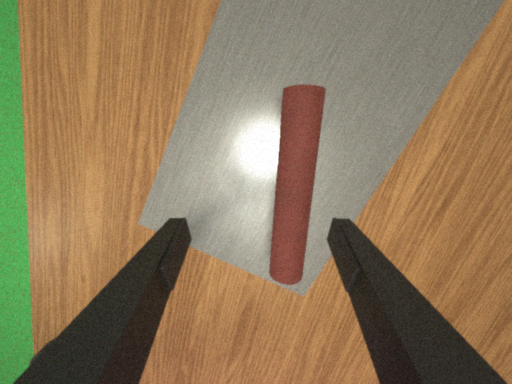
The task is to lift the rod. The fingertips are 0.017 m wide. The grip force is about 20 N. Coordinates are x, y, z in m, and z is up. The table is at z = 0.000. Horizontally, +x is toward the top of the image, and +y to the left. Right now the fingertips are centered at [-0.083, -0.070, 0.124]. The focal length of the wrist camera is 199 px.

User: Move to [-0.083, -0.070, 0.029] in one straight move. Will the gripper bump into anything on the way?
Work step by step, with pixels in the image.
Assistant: Path of the gripper's tip: [258, 228] to [258, 187]
Height above the table: 0.124 m to 0.029 m
After 0.083 m, a finger hits the rod at [298, 197].
Answer: Yes
